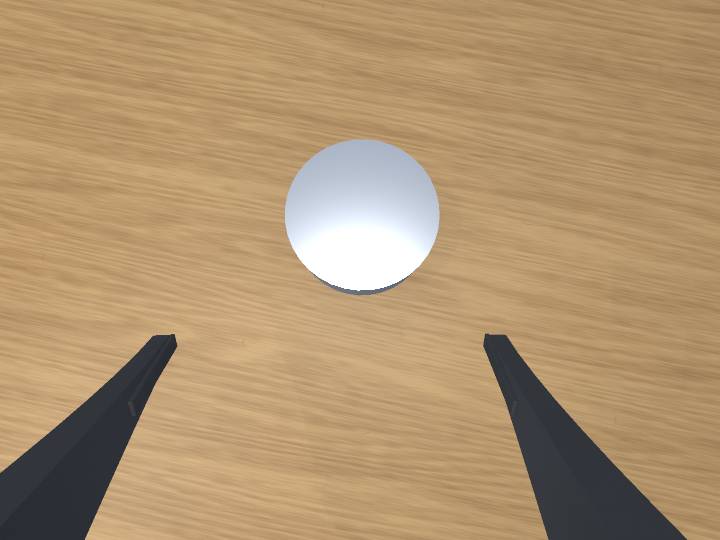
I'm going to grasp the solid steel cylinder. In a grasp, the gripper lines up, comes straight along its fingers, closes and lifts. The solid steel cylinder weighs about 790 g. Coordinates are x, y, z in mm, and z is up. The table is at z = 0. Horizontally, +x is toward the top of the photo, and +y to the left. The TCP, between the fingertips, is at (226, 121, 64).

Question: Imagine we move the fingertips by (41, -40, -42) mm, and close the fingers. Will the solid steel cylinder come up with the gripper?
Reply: No.

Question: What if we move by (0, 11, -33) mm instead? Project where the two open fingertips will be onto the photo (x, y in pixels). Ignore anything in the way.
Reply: (181, 337) and (433, 337)

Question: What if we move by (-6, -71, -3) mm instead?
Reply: (387, 358) and (691, 358)

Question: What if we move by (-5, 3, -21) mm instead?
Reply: (189, 350) and (460, 349)

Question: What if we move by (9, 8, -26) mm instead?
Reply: (184, 314) and (444, 314)
